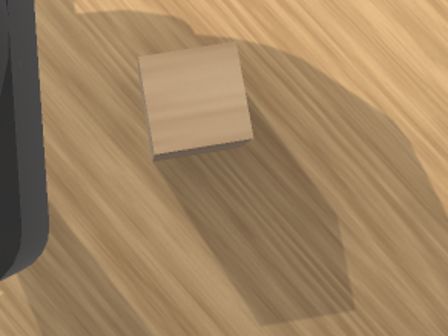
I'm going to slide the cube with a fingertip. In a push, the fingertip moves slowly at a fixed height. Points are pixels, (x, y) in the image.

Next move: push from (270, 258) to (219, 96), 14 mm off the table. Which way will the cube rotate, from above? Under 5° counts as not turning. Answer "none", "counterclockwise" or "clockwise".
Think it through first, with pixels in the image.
In the image, it goes mostly up.
The center of mass is at (191, 105).
The push's line passes right of the center of mass.
Pushing up, right of the center of mass, turns it counterclockwise.
Answer: counterclockwise
